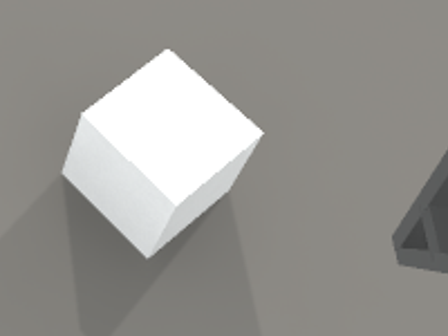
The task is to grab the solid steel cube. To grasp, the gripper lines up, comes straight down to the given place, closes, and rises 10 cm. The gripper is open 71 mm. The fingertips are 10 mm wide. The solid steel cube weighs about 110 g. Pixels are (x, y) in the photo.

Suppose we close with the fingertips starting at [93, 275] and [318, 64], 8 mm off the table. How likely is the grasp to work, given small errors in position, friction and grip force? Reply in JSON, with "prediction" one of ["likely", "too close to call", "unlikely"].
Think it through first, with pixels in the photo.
Way in: clear.
The fingers overlap it by 16 mm from their tips.
Width at the pads: 24 mm
Once gripped, the pads press on it head-on.
Weight: about 110 g
Center of mass: [157, 153], 9 mm horizontally from the middle of where it's gripped
The pads can hold that.
Answer: {"prediction": "likely"}
